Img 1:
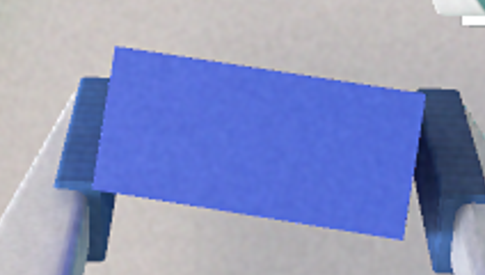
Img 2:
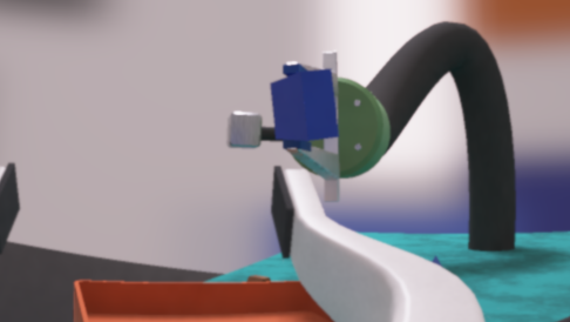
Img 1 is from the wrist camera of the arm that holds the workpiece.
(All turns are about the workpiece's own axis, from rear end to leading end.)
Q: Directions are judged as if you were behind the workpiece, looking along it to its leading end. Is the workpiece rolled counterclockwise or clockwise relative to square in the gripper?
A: clockwise

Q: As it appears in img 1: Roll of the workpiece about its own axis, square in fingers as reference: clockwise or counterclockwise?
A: clockwise

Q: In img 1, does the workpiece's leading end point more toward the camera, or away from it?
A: away

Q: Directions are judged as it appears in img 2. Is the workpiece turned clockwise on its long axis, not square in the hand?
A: no
